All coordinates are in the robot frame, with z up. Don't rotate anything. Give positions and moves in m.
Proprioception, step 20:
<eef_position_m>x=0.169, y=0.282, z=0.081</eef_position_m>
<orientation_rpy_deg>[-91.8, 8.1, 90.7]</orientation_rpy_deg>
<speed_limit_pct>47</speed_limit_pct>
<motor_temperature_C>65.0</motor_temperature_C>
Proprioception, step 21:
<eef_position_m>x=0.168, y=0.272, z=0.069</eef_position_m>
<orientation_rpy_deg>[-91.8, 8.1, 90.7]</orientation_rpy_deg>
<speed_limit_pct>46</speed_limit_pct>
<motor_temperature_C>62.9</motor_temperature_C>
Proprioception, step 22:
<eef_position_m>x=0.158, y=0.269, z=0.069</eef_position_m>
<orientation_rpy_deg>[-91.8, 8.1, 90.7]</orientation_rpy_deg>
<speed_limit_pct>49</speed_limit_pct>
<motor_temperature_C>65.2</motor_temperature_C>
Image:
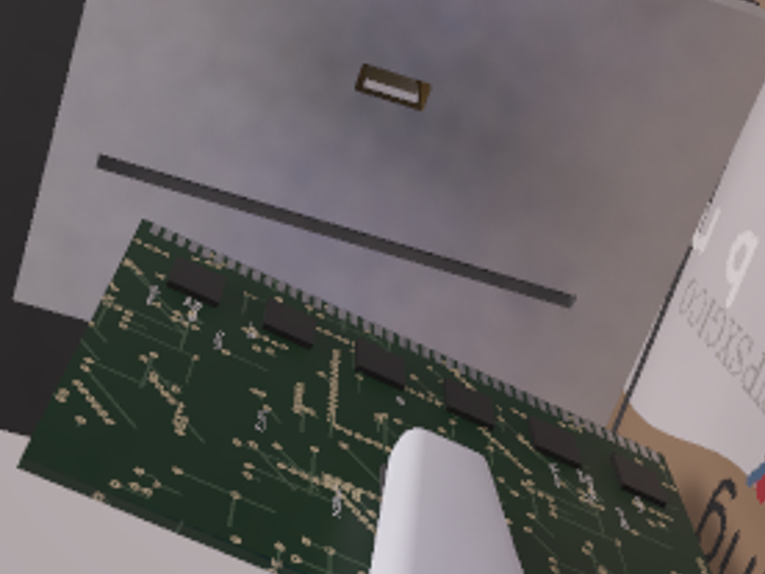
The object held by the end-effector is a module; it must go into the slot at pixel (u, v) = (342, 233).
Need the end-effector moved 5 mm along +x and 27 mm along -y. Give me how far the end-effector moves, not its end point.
x=0.005, y=-0.027, z=0.000
